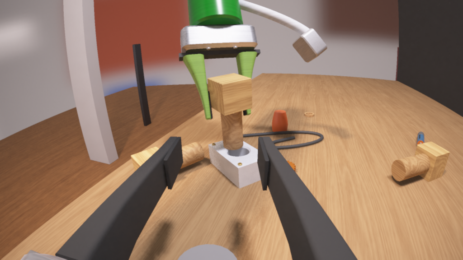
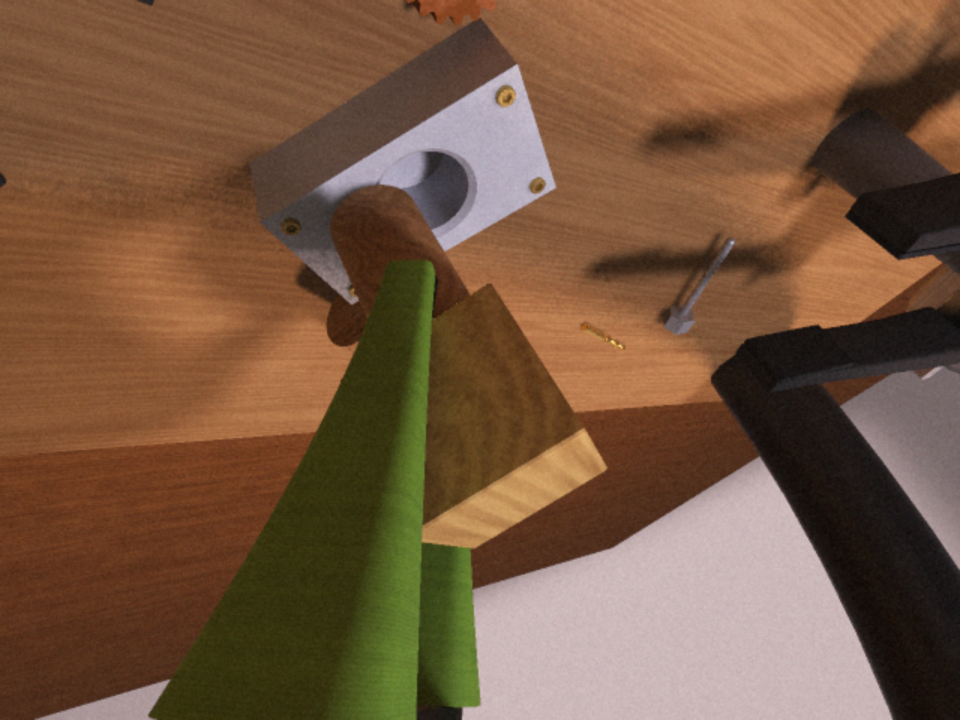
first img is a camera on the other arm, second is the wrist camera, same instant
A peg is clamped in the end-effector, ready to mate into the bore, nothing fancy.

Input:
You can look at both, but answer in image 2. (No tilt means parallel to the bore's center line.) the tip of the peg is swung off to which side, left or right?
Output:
left
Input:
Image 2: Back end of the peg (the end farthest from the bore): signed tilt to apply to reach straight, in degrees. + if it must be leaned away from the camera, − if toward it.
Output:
-2°
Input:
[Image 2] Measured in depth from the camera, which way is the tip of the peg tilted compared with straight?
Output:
Toward the camera
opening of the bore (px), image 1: [238, 150]
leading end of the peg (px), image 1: [233, 144]
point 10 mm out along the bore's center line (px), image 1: [237, 143]
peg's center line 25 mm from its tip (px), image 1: [232, 127]
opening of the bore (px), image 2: [425, 198]
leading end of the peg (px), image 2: [375, 224]
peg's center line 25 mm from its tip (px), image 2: [406, 283]
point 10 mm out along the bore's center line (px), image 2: [435, 220]
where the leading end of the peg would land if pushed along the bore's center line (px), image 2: [373, 221]
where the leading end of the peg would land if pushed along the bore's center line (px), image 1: [233, 145]
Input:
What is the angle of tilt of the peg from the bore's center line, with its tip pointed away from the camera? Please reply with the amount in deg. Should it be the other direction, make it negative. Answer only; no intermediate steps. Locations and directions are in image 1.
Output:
6
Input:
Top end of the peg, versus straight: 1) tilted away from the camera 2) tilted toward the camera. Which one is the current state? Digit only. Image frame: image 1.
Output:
2
